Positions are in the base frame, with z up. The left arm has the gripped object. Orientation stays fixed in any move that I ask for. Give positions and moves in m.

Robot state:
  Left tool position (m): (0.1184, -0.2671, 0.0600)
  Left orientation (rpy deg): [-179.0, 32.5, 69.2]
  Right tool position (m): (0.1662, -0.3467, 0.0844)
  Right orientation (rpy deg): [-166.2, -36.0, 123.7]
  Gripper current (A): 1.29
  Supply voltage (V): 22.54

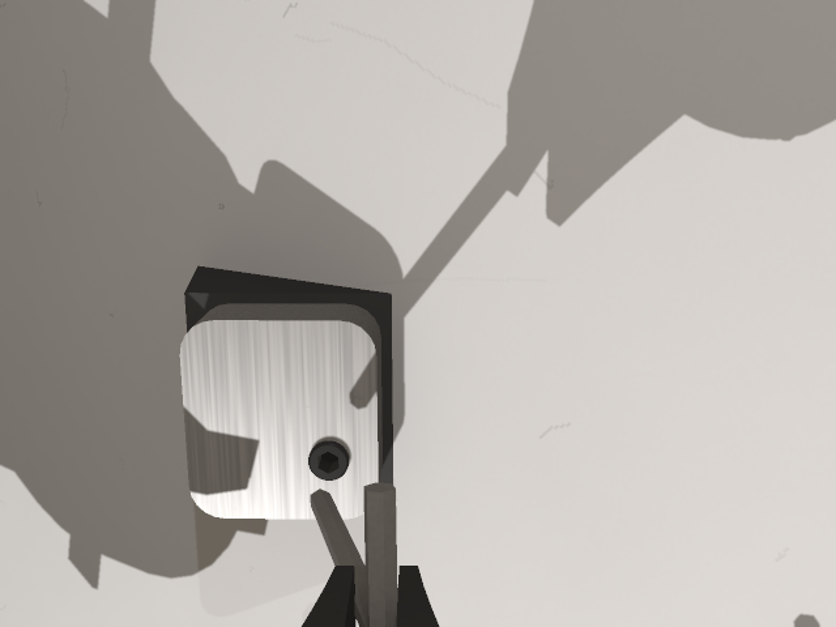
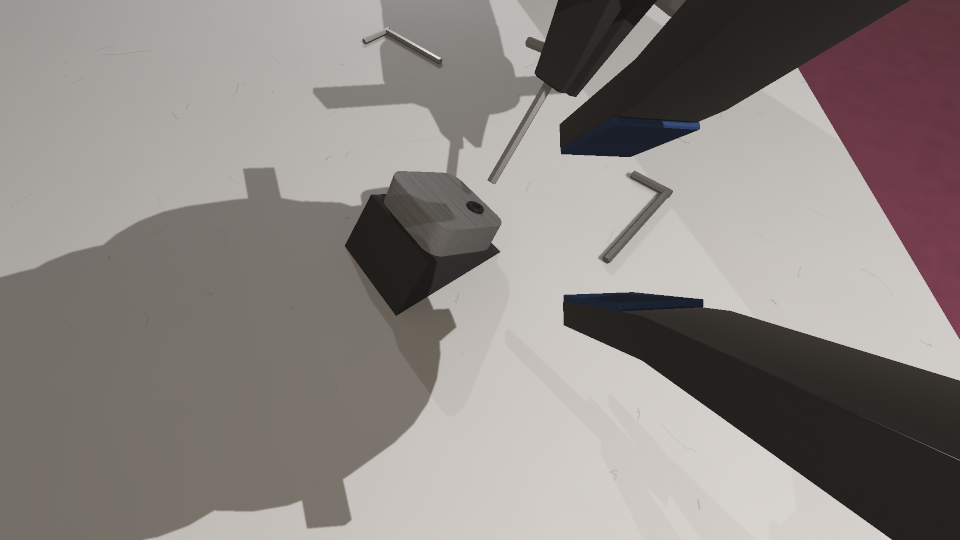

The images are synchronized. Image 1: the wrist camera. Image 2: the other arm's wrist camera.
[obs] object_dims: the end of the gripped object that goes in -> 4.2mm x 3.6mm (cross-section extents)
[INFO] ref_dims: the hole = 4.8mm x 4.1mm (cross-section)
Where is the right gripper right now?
(0.1662, -0.3467, 0.0844)

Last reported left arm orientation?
[-179.0, 32.5, 69.2]
